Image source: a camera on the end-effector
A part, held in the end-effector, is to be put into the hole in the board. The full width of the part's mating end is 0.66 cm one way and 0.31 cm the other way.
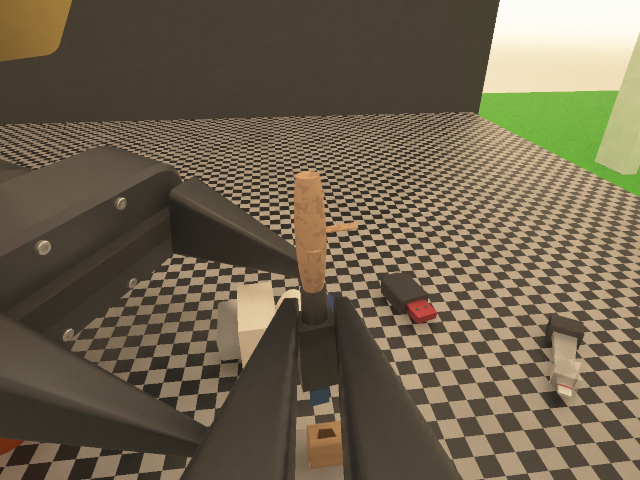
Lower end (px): x=319, y=400
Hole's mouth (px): x=325, y=433
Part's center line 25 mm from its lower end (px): x=316, y=347
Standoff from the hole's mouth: 11.0 mm
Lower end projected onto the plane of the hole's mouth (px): x=319, y=421

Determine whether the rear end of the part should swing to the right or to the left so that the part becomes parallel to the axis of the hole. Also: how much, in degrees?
Right, 2°

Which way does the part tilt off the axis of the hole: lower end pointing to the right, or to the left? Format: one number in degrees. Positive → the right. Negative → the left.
2

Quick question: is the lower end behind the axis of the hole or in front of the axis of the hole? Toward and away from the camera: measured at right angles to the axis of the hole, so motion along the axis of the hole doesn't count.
Behind

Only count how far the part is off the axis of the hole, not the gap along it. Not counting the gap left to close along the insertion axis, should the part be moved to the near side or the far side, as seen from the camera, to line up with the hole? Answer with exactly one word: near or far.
near

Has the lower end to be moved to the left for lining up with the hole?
No

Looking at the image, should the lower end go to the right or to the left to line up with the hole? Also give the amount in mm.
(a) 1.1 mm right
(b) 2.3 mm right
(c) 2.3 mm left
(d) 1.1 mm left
b
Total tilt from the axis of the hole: 2°
